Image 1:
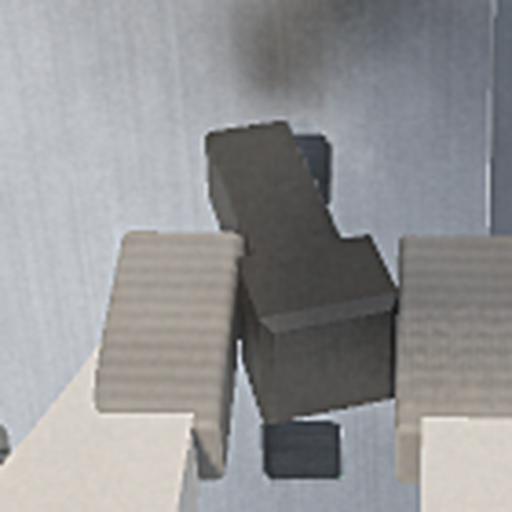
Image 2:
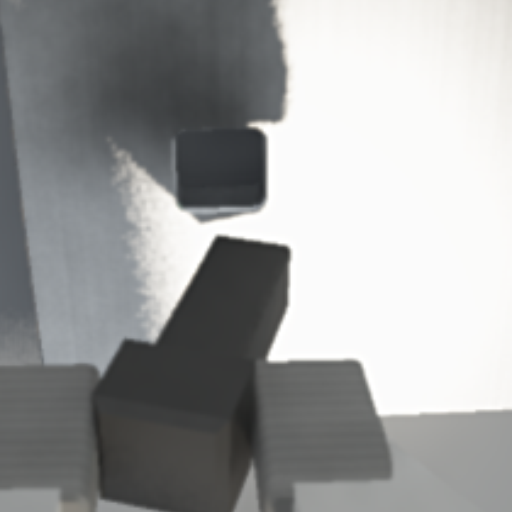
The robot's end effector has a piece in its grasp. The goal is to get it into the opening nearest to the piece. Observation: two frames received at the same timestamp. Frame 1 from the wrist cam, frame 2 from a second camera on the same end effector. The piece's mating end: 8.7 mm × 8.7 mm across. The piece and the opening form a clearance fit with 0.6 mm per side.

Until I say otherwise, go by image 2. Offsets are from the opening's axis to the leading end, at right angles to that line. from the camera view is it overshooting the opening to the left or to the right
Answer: to the right
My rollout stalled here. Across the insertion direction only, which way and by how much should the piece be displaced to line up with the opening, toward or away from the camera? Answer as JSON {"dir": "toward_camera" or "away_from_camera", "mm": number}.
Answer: {"dir": "toward_camera", "mm": 7.8}
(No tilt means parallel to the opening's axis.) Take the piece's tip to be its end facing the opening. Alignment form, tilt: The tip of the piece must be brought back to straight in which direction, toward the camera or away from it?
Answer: The tip must be brought back 3° toward the camera.
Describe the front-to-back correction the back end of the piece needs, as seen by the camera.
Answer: Leaning away from the camera
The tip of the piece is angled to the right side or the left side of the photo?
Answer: It is angled to the right side.
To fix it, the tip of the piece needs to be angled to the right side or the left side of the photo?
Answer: It needs to be angled to the left side.
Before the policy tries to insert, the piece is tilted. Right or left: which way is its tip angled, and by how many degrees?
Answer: Right, 18 degrees
